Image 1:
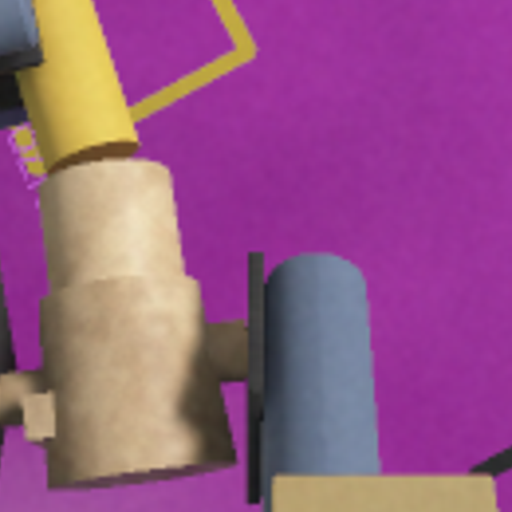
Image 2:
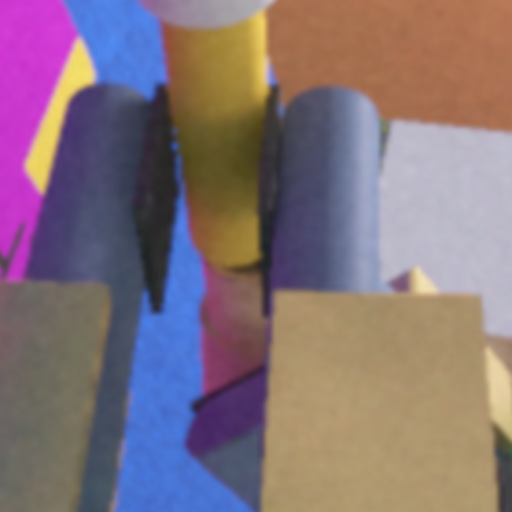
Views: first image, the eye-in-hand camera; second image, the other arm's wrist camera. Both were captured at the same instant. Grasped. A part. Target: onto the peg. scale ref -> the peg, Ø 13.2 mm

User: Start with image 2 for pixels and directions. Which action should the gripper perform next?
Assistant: Swing the part's back end 10° farther from the camera, pivoting on its leading end. Shift the part 3.4 mm left. Then push it straight on.
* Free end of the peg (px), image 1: (93, 160)
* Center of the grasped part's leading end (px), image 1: (103, 180)
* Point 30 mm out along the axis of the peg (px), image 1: (162, 372)
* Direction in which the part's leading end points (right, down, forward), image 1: [-0.14, -0.96, 0.24]
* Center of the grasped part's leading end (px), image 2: (254, 242)
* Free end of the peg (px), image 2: (231, 230)
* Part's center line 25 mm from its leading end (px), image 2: (265, 343)
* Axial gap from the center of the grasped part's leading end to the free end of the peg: 4.0 mm
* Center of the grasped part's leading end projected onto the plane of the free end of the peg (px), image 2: (253, 228)
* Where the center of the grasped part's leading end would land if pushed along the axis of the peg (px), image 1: (94, 152)
